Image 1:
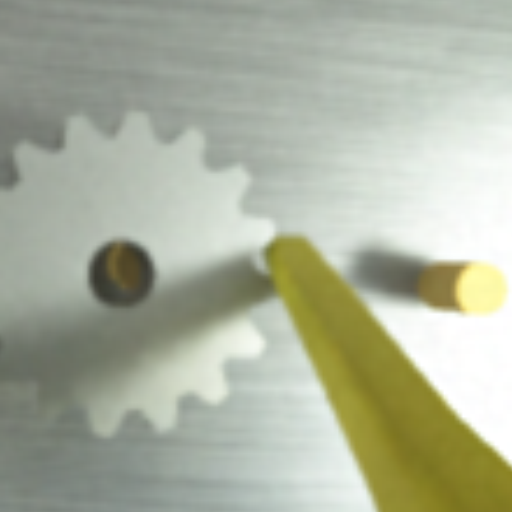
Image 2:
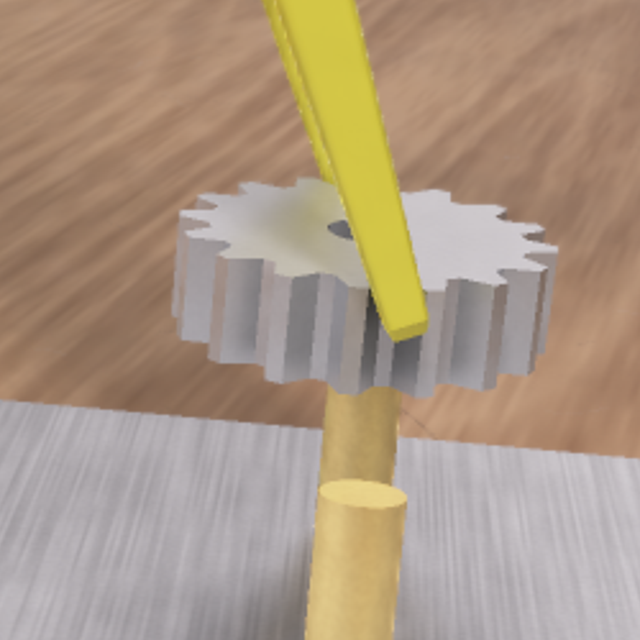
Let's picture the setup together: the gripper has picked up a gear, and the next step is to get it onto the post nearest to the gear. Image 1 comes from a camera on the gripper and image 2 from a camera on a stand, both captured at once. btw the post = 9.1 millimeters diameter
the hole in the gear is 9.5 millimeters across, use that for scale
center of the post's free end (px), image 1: (145, 264)
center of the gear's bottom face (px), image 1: (108, 272)
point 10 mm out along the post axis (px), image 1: (151, 265)
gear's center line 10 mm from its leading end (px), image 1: (118, 273)
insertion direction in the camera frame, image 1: [-0.03, 0.06, 1.00]
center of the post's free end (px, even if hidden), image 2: (367, 360)
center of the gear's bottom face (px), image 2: (356, 332)
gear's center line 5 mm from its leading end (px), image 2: (360, 293)
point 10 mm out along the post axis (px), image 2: (375, 280)
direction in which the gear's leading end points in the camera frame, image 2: [-0.05, 0.93, 0.36]
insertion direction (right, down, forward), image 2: [-0.06, 0.96, 0.29]
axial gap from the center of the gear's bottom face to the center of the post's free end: 2 mm
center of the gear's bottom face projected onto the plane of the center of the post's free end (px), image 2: (354, 347)
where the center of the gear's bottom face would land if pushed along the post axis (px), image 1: (107, 272)

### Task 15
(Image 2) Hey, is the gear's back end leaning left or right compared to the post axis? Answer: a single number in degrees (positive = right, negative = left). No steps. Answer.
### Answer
0.4

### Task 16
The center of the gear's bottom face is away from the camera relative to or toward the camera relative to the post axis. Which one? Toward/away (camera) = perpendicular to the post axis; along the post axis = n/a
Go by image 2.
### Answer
away

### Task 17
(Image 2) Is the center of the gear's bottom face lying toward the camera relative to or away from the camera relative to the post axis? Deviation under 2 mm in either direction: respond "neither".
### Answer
away

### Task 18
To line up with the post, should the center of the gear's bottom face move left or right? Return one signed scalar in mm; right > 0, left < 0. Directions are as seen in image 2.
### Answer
2

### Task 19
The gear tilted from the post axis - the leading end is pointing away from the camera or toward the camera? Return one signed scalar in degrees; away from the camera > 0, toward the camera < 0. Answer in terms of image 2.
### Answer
4.6

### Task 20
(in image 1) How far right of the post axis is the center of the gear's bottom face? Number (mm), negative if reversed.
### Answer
-6

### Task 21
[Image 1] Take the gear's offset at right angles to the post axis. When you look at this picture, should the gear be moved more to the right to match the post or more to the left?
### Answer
right
